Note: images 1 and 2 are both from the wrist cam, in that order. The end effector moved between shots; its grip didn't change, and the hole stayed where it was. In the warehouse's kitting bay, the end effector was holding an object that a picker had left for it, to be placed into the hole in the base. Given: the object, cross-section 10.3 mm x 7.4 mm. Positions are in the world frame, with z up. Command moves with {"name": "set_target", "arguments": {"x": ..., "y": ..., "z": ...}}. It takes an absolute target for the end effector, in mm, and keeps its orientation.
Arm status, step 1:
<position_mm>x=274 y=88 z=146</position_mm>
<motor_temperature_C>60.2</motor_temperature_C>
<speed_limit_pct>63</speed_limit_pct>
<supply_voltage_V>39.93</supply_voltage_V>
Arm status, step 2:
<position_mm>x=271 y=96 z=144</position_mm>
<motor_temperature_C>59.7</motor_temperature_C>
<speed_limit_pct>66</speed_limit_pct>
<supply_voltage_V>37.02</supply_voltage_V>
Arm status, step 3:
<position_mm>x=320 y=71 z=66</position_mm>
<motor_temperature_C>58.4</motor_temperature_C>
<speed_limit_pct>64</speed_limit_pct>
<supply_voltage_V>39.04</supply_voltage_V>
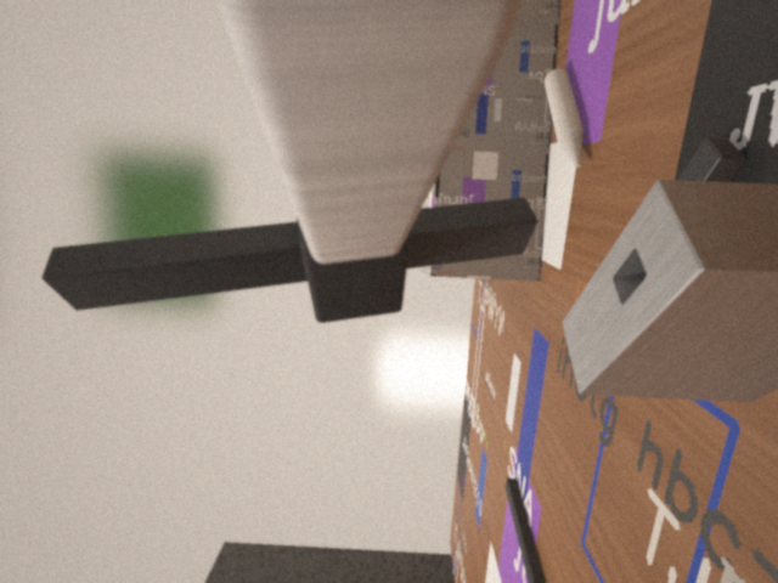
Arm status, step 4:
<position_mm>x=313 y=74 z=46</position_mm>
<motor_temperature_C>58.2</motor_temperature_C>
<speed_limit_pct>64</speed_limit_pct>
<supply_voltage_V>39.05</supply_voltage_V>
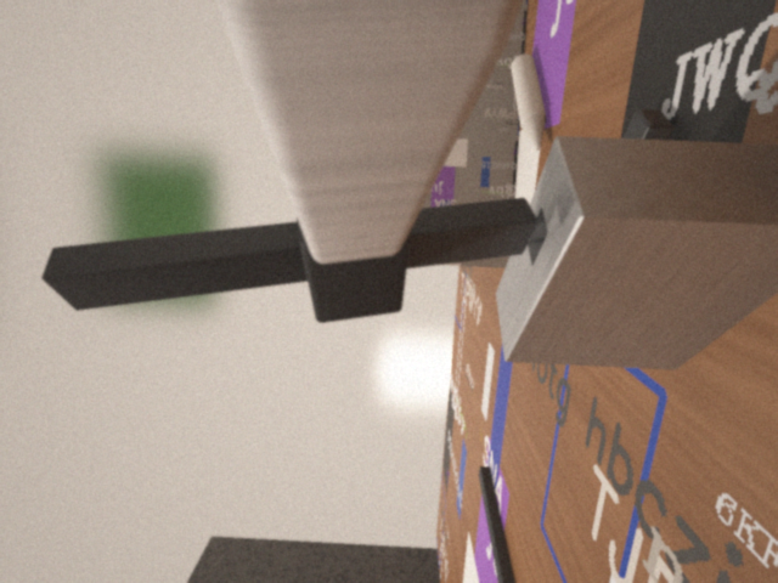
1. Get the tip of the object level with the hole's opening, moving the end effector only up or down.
{"name": "set_target", "arguments": {"x": 313, "y": 74, "z": 43}}

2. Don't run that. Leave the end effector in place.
{"name": "set_target", "arguments": {"x": 313, "y": 74, "z": 46}}

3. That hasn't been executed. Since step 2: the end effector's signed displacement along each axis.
x=42 y=-22 z=-98

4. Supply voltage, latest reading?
39.05 V
